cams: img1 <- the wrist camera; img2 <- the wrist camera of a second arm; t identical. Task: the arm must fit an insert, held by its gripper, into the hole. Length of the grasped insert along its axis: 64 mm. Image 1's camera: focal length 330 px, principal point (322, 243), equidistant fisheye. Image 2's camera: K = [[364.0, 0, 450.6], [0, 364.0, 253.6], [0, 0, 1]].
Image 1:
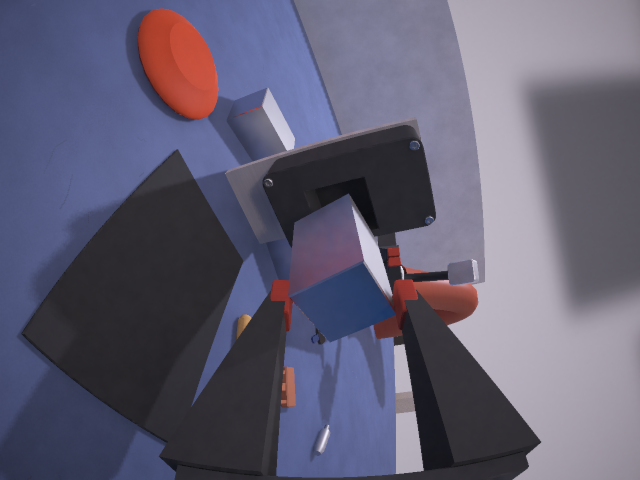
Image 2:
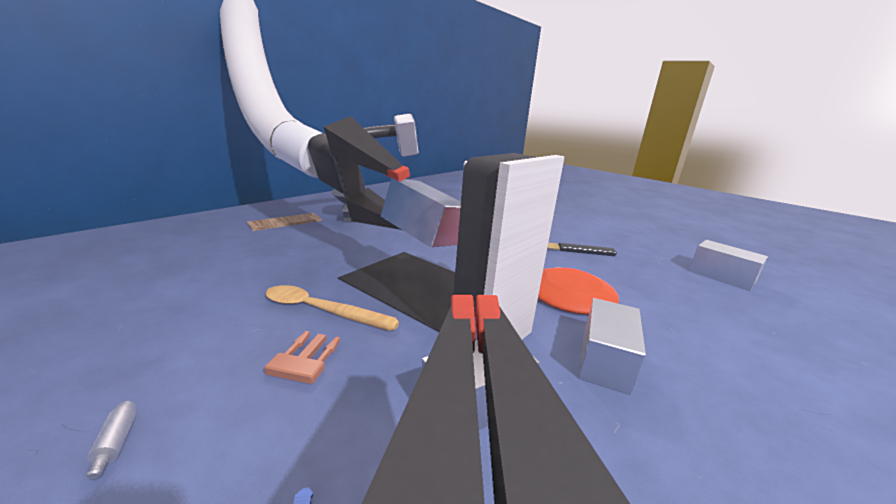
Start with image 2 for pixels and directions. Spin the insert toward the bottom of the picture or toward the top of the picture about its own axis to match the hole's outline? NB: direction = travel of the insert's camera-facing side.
down

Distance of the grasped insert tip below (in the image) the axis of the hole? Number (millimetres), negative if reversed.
-1.7

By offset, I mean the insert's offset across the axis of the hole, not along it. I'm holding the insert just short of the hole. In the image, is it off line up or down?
up

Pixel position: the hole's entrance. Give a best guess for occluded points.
(479, 239)

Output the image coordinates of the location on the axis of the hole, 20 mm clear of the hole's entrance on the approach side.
(458, 231)

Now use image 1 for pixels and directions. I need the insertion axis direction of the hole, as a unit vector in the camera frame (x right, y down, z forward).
[0.12, -0.58, 0.81]

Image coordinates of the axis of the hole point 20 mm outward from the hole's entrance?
(340, 226)

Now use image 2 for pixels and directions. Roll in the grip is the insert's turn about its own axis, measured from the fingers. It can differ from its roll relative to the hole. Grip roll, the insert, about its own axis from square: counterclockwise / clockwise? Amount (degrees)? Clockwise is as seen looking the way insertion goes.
counterclockwise, 30.4 degrees

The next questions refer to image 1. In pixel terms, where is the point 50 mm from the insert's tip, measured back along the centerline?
(342, 286)

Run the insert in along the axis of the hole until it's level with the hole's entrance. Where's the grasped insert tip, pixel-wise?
(340, 205)

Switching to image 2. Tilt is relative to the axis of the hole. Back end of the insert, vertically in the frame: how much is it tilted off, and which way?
7.9°, up

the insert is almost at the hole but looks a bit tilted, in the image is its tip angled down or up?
its tip is angled down.

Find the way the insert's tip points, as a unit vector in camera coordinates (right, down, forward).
[0.72, 0.45, -0.52]

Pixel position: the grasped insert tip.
(451, 227)

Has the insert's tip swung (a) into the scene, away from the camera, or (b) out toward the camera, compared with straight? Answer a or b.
a

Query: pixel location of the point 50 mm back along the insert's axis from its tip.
(410, 203)

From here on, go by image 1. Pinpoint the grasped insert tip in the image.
(336, 230)

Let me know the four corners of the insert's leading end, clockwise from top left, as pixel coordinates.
(296, 222), (348, 194), (374, 239), (325, 263)

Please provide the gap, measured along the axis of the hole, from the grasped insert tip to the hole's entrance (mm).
31.2 mm

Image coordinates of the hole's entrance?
(342, 210)

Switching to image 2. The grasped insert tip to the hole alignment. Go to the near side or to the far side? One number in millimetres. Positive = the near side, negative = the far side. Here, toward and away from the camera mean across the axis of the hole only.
4.1

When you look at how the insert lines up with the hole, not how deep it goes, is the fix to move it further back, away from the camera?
No

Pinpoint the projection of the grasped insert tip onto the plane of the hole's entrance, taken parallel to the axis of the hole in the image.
(482, 238)
